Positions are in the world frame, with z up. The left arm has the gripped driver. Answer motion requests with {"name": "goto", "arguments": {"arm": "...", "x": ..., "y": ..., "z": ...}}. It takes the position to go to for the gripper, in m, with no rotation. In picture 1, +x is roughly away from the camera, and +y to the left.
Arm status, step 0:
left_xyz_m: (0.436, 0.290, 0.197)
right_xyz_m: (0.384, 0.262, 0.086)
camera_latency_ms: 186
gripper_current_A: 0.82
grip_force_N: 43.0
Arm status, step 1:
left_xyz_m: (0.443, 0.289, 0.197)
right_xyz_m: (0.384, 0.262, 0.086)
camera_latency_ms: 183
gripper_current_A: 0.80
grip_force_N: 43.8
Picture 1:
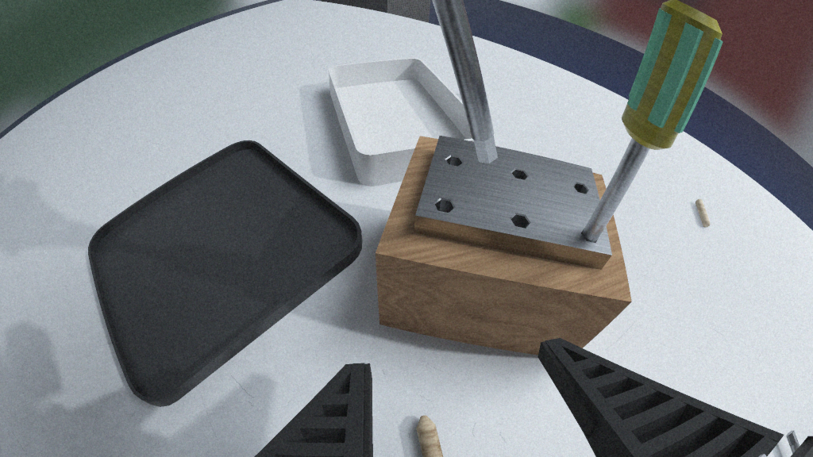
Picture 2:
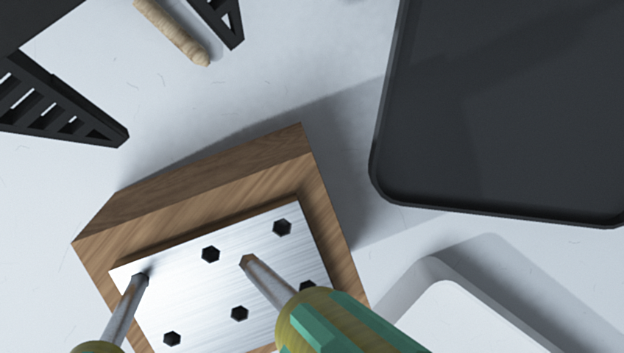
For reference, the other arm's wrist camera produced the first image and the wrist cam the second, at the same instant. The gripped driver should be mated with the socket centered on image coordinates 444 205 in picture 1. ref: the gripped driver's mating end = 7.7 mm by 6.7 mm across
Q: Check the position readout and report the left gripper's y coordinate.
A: 0.289 m

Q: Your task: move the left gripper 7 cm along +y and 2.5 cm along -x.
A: {"name": "goto", "arguments": {"arm": "left", "x": 0.418, "y": 0.359, "z": 0.197}}

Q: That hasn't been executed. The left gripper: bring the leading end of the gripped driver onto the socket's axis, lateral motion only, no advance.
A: {"name": "goto", "arguments": {"arm": "left", "x": 0.450, "y": 0.300, "z": 0.197}}
